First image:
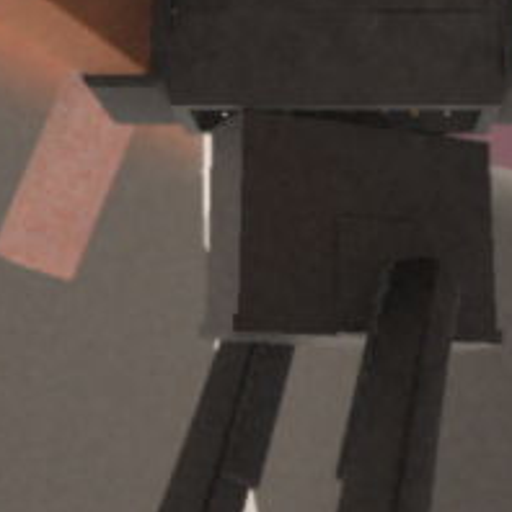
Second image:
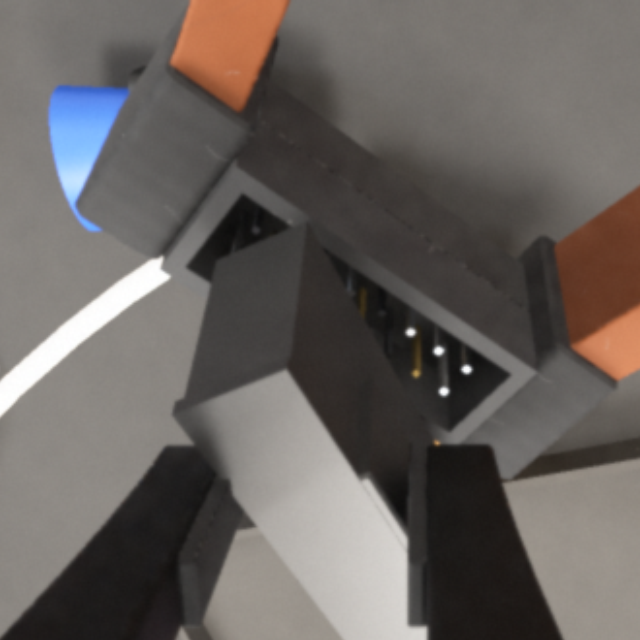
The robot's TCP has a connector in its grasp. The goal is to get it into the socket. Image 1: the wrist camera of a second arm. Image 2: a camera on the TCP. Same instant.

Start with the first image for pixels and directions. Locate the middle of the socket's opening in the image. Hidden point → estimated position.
(336, 120)

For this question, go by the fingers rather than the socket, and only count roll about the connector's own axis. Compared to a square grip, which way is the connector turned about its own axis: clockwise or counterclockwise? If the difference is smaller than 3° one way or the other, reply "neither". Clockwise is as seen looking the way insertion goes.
Counterclockwise

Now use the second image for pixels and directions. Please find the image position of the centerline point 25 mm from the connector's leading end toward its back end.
(331, 517)

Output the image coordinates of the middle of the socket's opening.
(354, 323)

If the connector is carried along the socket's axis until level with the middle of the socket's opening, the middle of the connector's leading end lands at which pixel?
(341, 365)

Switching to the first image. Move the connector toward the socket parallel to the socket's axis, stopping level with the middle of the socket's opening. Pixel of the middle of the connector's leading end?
(353, 131)

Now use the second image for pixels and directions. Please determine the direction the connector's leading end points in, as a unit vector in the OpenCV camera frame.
[-0.02, -0.65, 0.76]

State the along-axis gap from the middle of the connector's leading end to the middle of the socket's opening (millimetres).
1 mm

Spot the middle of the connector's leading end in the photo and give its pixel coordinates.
(340, 368)

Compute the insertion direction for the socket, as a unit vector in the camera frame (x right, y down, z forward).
[0.00, -0.67, 0.75]

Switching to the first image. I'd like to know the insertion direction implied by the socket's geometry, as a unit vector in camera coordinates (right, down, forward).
[0.00, -0.97, 0.26]

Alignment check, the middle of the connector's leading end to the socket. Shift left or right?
Left

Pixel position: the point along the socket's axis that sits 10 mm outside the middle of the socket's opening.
(336, 195)

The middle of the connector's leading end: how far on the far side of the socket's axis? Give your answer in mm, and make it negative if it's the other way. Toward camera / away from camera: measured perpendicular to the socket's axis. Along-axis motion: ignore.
6

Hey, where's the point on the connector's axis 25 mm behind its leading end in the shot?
(354, 320)

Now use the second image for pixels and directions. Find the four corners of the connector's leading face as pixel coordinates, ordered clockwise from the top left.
(216, 258), (307, 219), (447, 462), (368, 490)

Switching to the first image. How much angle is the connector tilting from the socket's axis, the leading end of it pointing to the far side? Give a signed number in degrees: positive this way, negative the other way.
1.7

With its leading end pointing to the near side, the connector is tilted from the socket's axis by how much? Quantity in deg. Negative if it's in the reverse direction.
-1.7

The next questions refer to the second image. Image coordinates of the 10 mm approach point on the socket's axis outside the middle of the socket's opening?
(350, 377)

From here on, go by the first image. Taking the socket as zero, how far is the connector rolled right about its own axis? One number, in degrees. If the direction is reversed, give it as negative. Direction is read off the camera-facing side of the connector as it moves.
26.7

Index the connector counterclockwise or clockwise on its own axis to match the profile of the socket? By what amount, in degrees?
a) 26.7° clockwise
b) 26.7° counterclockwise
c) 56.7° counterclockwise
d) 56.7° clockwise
b

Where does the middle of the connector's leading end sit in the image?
(353, 134)
